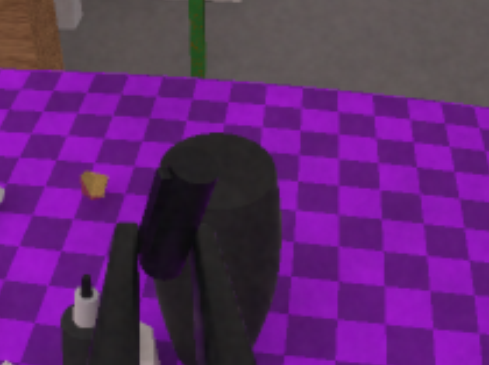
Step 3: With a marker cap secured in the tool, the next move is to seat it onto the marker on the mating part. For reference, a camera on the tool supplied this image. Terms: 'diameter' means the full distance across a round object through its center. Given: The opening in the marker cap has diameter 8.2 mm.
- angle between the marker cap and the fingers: 81 deg
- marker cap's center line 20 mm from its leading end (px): (179, 209)

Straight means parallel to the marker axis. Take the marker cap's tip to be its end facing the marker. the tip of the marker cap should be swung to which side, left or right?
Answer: right
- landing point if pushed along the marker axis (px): (160, 270)

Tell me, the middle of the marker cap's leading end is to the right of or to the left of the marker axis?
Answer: right

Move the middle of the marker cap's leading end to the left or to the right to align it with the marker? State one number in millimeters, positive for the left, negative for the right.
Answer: 18.0
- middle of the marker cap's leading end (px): (160, 263)

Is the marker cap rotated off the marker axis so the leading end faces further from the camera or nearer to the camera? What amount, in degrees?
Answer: 8 deg further

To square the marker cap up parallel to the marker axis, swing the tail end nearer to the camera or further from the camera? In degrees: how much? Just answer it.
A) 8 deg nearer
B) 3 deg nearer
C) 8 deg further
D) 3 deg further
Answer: C
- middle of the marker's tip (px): (86, 276)

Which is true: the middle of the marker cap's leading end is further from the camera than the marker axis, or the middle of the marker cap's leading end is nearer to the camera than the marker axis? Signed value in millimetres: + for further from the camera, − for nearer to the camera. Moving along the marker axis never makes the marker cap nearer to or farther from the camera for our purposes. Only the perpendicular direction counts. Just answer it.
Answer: 3.4
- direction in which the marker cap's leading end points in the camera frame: [-0.16, 0.63, 0.76]
